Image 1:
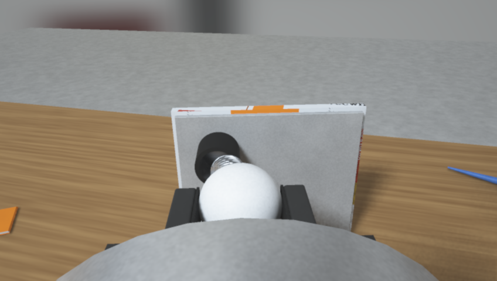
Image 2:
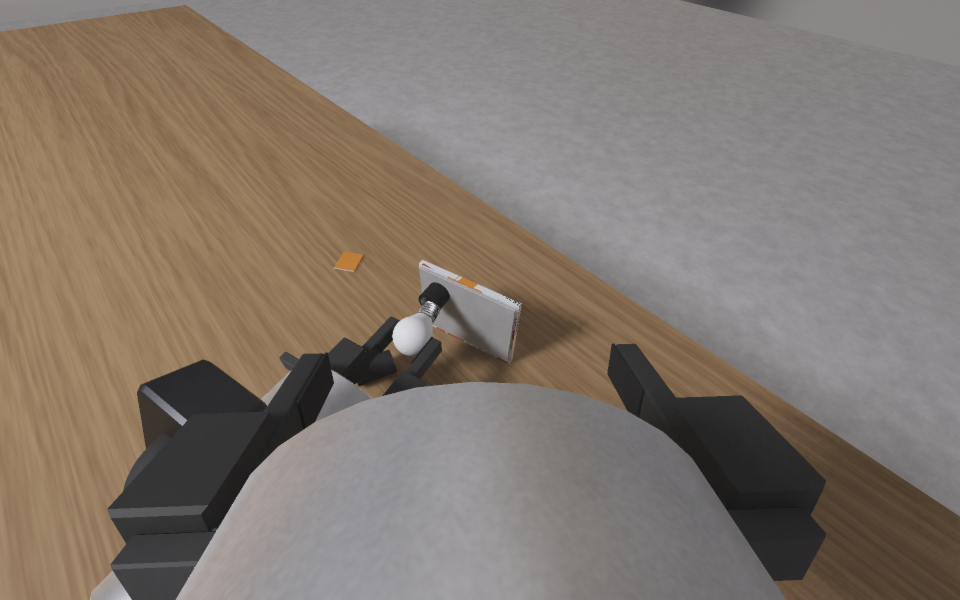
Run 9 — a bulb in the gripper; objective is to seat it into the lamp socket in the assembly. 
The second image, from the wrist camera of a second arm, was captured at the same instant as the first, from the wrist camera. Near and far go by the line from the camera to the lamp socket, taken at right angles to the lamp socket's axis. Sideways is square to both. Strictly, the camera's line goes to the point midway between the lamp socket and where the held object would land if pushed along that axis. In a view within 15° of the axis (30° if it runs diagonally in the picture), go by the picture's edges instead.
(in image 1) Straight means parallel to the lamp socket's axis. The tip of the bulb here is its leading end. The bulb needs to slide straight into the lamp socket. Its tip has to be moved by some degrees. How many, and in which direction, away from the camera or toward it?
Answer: 8 degrees, toward the camera.
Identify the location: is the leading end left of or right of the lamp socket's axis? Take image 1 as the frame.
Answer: right
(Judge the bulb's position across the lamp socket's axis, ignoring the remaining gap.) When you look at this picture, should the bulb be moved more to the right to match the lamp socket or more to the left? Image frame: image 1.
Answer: left
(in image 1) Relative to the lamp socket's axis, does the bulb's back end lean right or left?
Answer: right
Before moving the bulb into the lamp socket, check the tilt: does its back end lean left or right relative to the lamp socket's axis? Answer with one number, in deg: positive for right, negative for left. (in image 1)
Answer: 9
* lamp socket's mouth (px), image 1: (217, 167)
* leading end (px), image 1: (227, 170)
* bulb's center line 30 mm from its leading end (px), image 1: (240, 203)
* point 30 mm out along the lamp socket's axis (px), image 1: (213, 211)
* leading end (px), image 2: (431, 308)
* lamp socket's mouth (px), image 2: (428, 304)
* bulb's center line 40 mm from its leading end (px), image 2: (406, 345)
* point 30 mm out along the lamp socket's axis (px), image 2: (404, 332)
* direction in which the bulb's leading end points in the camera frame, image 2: [0.34, -0.61, 0.71]
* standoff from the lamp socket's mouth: 1 mm
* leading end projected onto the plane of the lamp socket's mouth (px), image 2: (433, 306)
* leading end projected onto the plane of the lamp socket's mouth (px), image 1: (227, 168)
